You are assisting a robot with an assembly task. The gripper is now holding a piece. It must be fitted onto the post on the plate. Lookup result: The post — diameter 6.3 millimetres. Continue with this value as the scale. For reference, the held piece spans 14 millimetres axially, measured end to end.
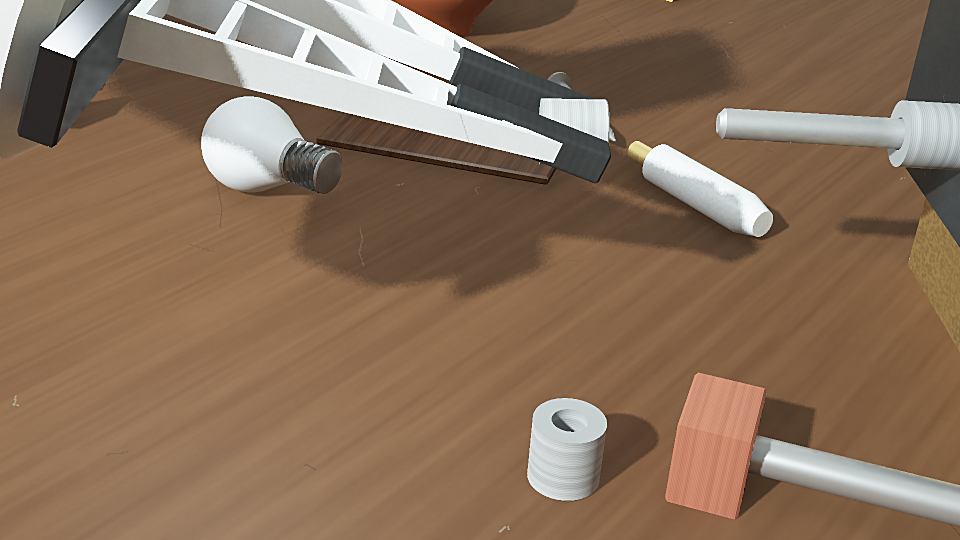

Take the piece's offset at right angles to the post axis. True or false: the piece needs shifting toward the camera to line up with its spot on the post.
True

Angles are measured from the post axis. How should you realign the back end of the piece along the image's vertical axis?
Tilt it up

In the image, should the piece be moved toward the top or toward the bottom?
Top

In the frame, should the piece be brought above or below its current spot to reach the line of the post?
Above
